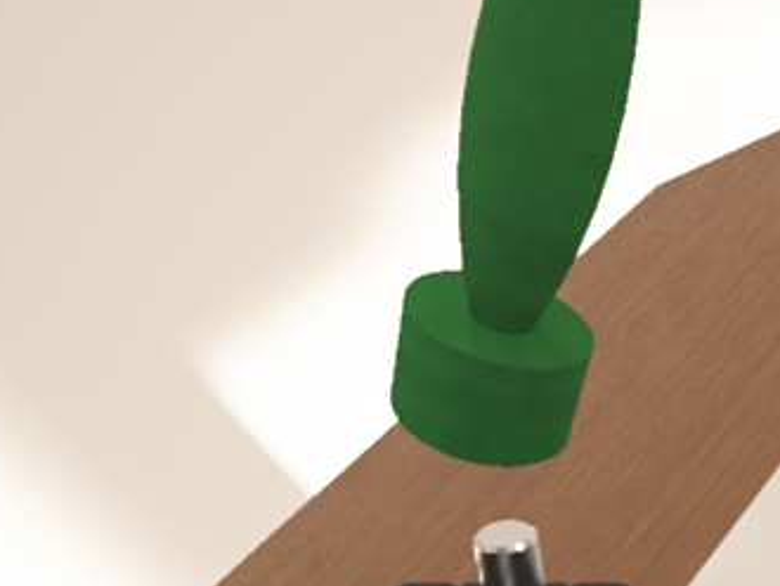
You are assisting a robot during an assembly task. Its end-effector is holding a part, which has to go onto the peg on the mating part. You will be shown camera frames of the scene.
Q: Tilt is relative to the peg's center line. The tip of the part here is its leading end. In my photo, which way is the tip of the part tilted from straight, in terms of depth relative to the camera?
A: Away from the camera

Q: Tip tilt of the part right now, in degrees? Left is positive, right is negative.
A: +18°

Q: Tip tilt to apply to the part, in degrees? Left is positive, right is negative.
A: -18°
